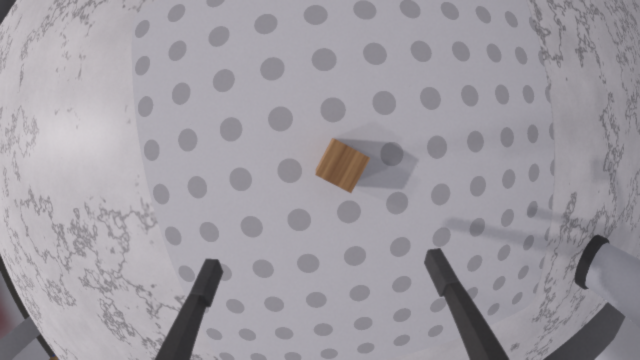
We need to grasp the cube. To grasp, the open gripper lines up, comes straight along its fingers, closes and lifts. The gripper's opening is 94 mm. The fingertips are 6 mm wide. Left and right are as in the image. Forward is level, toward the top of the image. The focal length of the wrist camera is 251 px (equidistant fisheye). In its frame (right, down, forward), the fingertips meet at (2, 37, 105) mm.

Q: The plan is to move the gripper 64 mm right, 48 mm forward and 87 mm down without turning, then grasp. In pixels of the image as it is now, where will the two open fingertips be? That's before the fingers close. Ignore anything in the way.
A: (343, 148) and (456, 146)

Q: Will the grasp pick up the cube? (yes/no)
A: no

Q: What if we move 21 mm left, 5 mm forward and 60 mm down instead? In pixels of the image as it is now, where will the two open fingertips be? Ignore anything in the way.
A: (222, 215) and (360, 210)

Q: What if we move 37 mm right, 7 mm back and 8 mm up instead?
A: (300, 292) and (492, 267)

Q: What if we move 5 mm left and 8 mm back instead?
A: (214, 279) and (412, 272)

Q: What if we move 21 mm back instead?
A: (228, 301) and (417, 293)

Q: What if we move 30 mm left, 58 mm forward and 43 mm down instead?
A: (193, 138) and (351, 127)

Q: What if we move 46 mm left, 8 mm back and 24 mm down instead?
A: (170, 250) and (325, 252)
